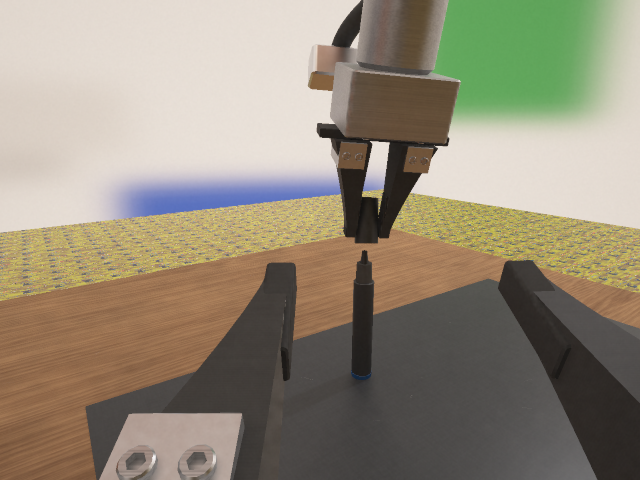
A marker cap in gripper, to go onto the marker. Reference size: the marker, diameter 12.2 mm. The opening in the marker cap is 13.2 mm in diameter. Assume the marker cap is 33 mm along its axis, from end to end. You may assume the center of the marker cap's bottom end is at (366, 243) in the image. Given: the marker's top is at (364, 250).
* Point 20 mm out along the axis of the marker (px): (365, 223)

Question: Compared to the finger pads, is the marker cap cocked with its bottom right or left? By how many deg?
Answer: Right, 1 degree
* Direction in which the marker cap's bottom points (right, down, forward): [-0.02, 1.00, -0.01]
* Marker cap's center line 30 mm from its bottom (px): (366, 202)

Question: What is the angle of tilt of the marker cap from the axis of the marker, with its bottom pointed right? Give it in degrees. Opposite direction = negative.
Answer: 1
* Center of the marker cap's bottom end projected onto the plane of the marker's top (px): (365, 248)
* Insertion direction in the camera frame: [0.00, 0.97, 0.26]

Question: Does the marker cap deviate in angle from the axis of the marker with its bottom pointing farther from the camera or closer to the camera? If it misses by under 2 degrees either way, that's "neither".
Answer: Closer

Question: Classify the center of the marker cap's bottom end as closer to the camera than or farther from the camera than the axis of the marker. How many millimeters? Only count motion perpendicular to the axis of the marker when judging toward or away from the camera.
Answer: Unclear from this view: probably between 1.0 mm farther and 12.0 mm farther. I'd look again from closer, or from another side.

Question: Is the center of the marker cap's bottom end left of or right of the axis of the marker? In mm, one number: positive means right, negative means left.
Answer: 0.9
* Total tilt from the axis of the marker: 16 degrees
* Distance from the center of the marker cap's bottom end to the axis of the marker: 6.0 mm
